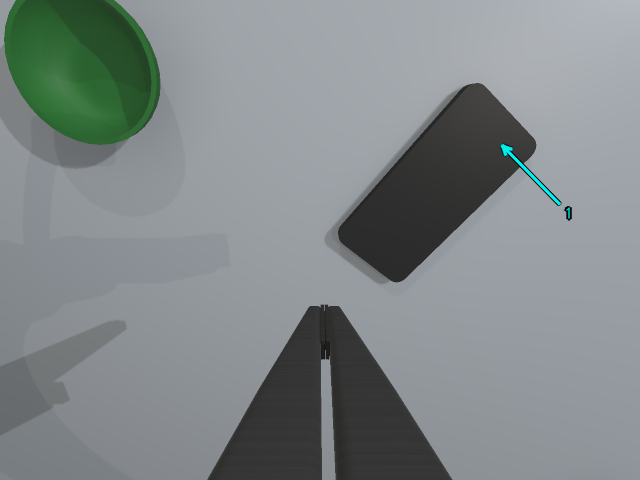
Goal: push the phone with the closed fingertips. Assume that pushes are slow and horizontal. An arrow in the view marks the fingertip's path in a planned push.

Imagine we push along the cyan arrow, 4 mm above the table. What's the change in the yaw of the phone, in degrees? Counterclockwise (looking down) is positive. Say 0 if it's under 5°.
15

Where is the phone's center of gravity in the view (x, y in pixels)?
(430, 192)
